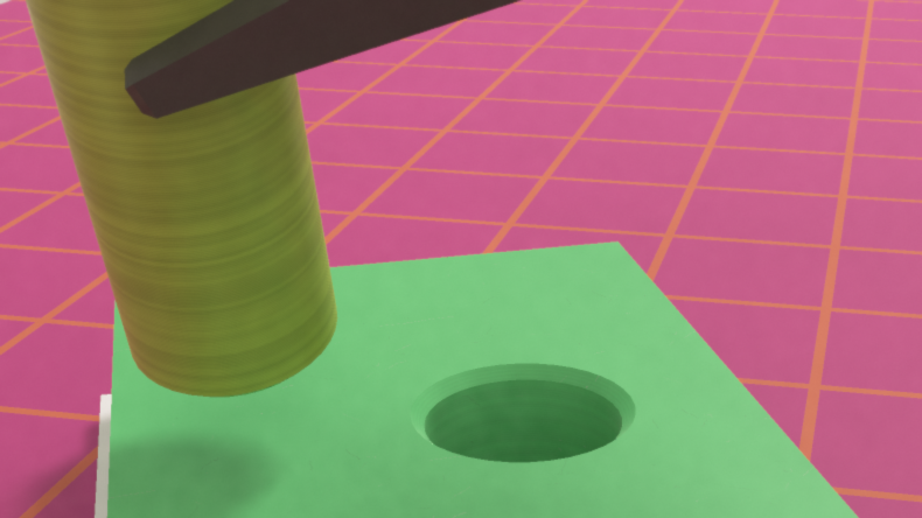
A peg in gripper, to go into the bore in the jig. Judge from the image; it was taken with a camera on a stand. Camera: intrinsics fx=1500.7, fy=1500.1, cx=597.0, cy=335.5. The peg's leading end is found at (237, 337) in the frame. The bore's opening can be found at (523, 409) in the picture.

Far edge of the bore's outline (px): (513, 368)
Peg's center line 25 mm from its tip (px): (203, 196)
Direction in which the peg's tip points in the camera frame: [0.02, 0.75, 0.66]
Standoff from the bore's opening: 14.3 mm
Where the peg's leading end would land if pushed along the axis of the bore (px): (245, 425)
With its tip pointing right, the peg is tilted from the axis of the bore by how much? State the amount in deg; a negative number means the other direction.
+4
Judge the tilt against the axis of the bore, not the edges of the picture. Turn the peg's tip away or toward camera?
toward
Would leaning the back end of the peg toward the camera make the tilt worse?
Yes
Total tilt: 18°
